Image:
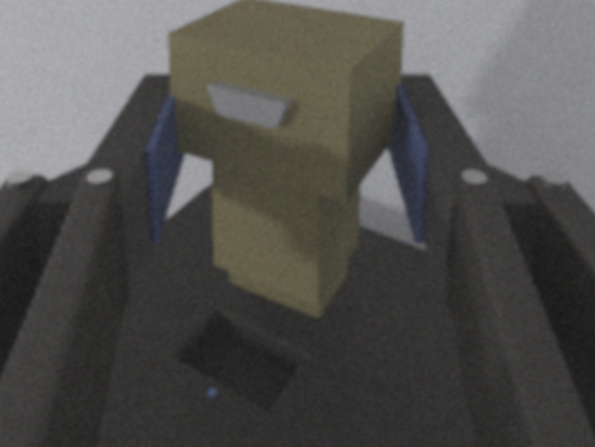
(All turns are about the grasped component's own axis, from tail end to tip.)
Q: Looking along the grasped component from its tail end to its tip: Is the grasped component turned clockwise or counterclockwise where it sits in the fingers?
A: Clockwise
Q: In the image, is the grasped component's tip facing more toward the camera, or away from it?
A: Away
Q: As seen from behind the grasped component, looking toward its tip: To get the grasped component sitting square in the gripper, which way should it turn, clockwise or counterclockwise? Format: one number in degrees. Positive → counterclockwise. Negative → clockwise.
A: +28
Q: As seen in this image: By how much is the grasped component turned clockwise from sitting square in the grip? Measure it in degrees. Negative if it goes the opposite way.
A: +28
